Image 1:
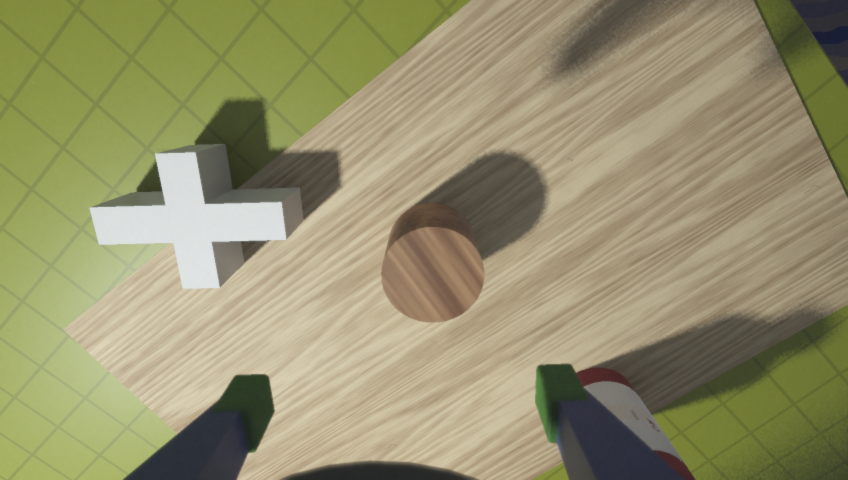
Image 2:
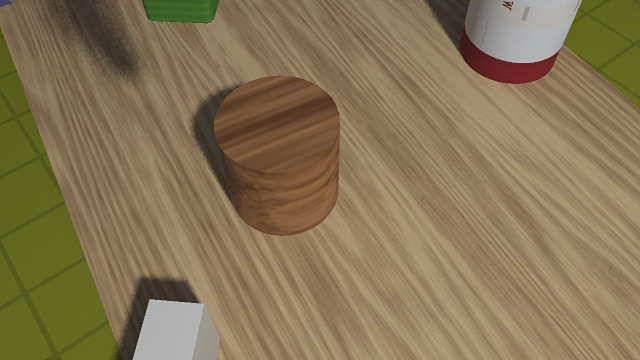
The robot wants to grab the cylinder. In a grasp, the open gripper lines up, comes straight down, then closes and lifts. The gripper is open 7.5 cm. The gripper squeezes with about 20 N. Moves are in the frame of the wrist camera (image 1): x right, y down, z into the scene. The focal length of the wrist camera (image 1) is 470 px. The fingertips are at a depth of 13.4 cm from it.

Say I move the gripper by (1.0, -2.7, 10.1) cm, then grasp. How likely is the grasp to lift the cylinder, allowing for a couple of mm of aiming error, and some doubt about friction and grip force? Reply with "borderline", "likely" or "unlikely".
likely

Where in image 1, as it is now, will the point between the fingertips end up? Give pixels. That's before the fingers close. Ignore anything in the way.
(432, 270)
